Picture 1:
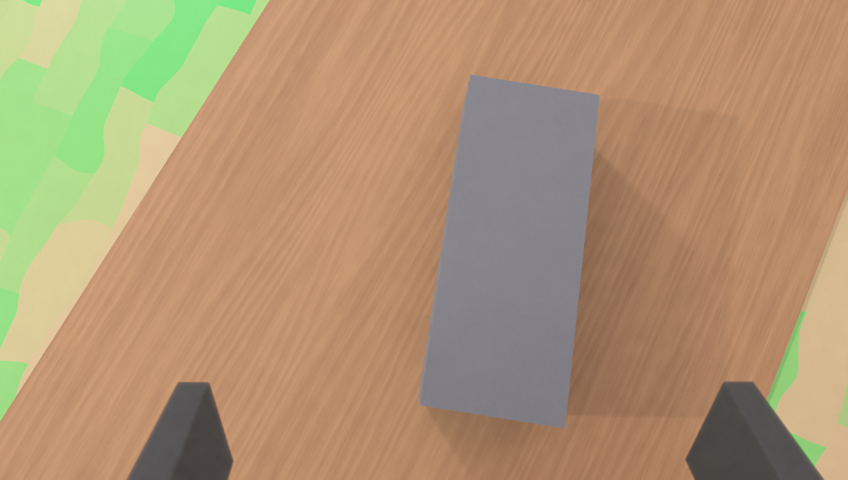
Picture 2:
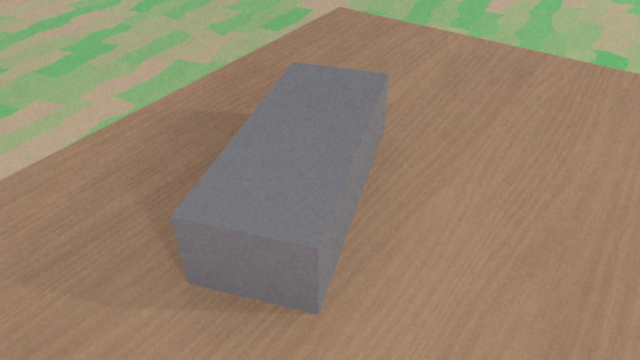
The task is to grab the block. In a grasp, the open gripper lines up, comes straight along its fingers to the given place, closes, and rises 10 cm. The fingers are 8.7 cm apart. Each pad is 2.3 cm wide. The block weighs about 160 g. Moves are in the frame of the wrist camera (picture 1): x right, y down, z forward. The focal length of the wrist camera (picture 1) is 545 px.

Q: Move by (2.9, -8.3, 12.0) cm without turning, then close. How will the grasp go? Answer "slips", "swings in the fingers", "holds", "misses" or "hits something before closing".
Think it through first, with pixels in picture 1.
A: Open fingertips: (405, 114) and (621, 116)
Their height above the table: 1.2 cm
Way in: clear.
The fingers overlap it by 3.8 cm from their tips.
Width at the pads: 5.3 cm
Once gripped, the pads press on it head-on.
Weight: about 160 g
Center of mass: (506, 248)
The pads can hold that.
Answer: holds

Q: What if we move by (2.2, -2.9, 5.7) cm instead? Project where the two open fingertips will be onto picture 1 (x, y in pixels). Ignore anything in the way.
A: (375, 255) and (679, 257)

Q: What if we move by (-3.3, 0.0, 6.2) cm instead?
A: (187, 353) and (483, 353)

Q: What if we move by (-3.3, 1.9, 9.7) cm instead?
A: (230, 386) and (473, 386)

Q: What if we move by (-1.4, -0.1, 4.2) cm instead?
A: (230, 366) and (567, 366)

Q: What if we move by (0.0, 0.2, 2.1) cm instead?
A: (257, 400) and (653, 399)

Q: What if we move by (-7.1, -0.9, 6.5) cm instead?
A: (63, 321) and (356, 322)
